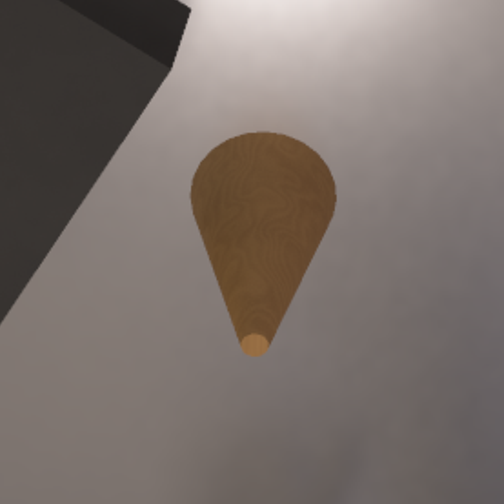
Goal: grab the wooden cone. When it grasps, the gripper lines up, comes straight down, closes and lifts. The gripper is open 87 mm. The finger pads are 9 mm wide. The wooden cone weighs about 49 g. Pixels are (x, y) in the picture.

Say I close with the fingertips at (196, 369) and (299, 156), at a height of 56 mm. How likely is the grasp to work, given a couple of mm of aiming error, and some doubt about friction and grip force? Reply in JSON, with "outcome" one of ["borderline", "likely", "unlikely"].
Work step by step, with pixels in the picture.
Way in: clear.
The fingers overlap it by 32 mm from their tips.
Width at the pads: 23 mm
Once gripped, the pads press on it about 15° from head-on.
Weight: about 49 g
Center of mass: (261, 233), 6 mm horizontally from the middle of where it's gripped
The pads can hold that.
Answer: {"outcome": "likely"}
